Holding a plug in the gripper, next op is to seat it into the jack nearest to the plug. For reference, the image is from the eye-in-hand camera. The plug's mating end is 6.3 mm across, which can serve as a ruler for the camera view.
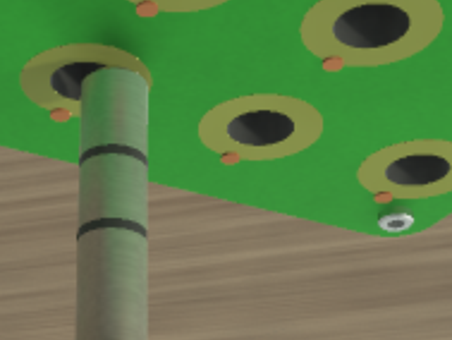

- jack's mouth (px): (85,81)
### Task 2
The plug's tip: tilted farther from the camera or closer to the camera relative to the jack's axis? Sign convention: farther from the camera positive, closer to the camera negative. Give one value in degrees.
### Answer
0
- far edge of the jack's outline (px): (85,101)
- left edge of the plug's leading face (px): (91,78)
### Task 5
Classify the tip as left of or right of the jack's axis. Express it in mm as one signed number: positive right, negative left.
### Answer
2.7
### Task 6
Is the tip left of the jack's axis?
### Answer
no
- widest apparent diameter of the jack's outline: 72 px
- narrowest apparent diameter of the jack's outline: 40 px
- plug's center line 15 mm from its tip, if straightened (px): (113,219)
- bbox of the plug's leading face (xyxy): [91, 65, 137, 91]
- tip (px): (114,79)
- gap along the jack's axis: 1.1 mm
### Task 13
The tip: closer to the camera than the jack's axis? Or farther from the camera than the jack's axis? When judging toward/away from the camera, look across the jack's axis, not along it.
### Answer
closer
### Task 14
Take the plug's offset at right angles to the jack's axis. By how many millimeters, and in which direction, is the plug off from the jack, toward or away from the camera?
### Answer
2.2 mm toward the camera
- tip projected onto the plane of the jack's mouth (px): (114,69)
